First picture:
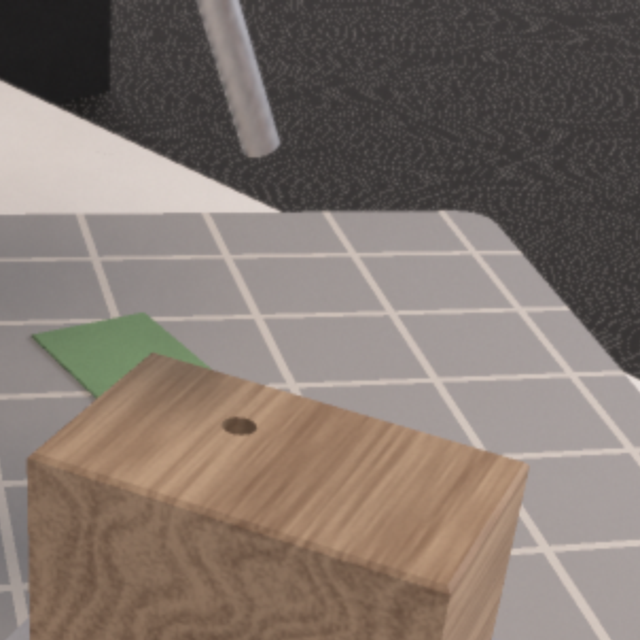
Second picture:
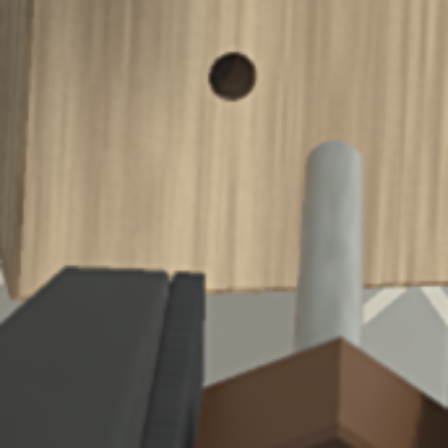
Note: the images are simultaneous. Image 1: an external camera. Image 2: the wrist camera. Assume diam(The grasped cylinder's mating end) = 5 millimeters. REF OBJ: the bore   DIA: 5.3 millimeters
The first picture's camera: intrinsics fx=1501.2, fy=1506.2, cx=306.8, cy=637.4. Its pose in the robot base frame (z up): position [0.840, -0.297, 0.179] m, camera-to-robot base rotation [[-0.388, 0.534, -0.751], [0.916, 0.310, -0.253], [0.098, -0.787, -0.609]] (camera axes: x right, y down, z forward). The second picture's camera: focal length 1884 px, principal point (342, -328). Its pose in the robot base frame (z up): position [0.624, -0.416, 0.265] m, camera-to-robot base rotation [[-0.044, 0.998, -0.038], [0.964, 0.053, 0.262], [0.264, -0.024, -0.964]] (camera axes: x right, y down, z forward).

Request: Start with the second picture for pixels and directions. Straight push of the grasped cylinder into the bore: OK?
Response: No. Swing the grasped cylinder's rear end 16° to the right and 15° toward the top of the picture, pivoting on its tip. Then push it straight in.

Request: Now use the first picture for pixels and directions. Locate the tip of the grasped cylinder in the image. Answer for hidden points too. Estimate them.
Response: (261, 146)

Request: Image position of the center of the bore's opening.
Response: (239, 426)

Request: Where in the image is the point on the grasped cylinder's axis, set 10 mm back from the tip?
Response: (240, 75)

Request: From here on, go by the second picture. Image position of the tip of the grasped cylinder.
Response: (334, 167)

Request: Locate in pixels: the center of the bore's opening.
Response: (232, 76)

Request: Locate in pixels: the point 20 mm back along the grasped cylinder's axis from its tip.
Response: (329, 297)

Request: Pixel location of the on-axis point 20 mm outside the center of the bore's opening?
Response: (275, 114)

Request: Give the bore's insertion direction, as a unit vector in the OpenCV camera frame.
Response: [-0.26, 0.02, 0.96]

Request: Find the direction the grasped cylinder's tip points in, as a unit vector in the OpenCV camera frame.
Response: [0.01, -0.23, 0.97]

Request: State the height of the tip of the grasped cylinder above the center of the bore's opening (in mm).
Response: 41.9

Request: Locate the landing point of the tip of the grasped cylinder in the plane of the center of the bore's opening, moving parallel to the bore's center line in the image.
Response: (232, 77)

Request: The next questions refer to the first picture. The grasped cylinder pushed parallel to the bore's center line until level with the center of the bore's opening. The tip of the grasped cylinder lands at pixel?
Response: (238, 426)

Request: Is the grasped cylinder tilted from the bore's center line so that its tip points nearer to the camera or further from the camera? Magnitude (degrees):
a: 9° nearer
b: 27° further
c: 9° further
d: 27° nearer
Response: c

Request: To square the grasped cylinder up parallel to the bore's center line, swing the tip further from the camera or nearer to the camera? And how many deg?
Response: 9° nearer
